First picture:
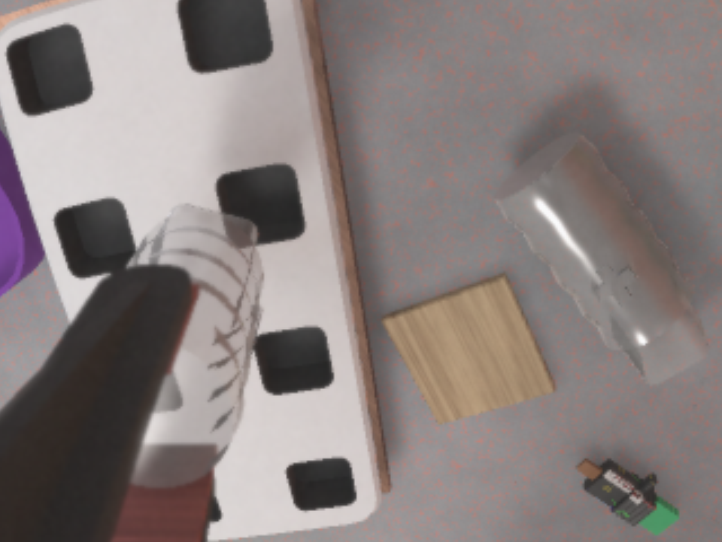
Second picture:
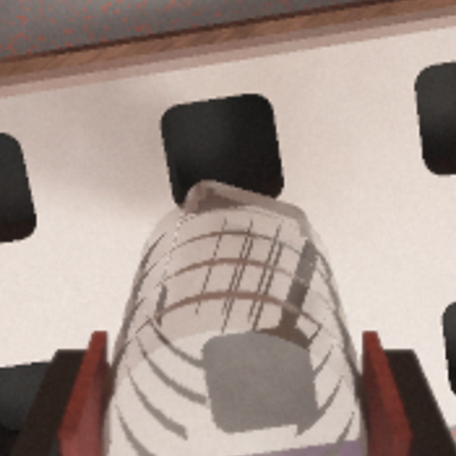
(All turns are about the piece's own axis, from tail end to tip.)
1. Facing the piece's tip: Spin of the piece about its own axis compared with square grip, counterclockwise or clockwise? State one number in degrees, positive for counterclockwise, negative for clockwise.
17

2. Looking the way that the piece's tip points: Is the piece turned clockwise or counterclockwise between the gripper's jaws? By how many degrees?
17° clockwise

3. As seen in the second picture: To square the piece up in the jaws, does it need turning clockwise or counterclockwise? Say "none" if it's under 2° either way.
Counterclockwise

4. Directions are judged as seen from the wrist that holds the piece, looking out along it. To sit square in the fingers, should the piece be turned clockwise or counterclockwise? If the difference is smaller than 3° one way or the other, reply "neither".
Counterclockwise
